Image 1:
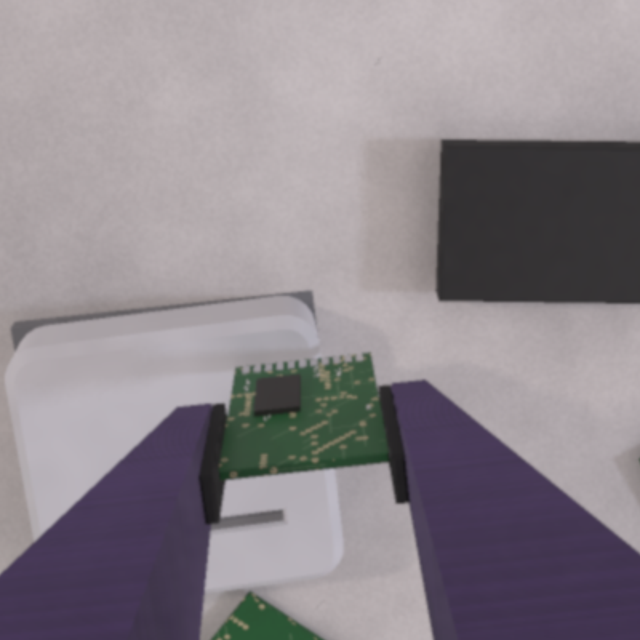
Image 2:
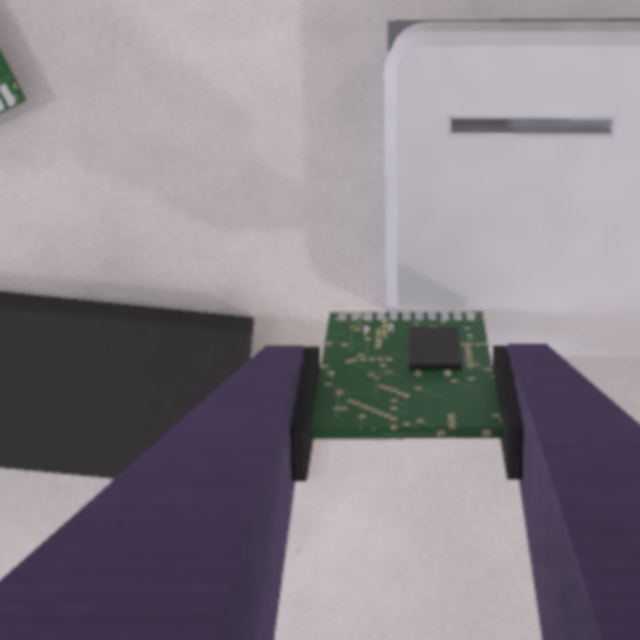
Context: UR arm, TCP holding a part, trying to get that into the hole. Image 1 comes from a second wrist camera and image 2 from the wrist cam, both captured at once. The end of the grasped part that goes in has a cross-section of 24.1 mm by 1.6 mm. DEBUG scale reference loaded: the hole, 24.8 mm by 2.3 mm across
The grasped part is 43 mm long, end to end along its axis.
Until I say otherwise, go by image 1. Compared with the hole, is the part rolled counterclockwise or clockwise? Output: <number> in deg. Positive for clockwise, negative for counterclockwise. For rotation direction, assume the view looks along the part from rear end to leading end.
0
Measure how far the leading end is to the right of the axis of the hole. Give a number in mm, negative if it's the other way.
17.1
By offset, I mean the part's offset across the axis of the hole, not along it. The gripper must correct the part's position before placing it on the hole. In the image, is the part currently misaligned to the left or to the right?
To the right
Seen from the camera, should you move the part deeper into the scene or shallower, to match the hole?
Deeper
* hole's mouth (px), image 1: (217, 525)
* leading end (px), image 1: (303, 363)
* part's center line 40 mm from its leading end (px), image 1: (304, 457)
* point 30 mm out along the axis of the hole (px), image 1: (214, 613)
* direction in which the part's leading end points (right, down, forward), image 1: [0.00, -0.22, 0.98]
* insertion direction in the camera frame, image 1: [-0.06, -0.22, 0.97]
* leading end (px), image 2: (406, 316)
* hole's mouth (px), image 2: (531, 127)
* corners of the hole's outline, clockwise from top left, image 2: (451, 119), (613, 120), (612, 134), (451, 133)
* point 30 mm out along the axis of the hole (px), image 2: (540, 170)
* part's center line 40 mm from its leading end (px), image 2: (406, 422)
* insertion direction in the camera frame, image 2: [0.05, -0.21, 0.98]
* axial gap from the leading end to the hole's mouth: 2.6 mm
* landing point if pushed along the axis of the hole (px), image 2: (406, 310)
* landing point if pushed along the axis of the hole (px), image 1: (302, 358)
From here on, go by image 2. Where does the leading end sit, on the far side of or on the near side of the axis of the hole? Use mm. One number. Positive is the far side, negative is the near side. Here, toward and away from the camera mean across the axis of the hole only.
30.5
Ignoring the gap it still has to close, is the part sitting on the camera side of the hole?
No
